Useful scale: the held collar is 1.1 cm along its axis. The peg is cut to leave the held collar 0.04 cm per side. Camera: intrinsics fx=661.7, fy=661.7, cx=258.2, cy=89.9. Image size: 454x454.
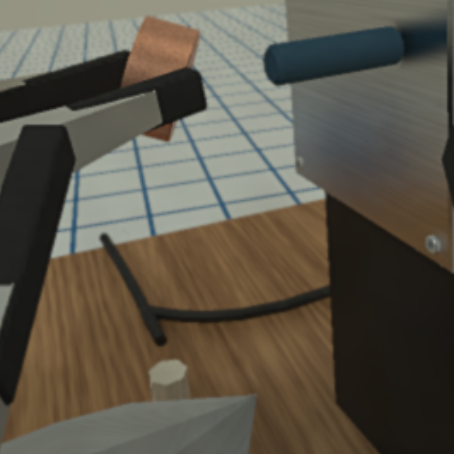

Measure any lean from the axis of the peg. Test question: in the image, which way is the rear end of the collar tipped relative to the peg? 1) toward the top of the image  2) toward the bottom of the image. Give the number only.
1

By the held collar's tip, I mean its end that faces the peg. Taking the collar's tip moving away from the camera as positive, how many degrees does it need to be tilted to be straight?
20°

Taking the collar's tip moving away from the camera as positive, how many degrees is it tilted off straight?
-20°

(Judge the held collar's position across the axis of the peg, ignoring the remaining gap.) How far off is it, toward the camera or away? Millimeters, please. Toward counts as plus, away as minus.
+4 mm

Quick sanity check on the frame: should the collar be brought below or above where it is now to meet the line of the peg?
Above
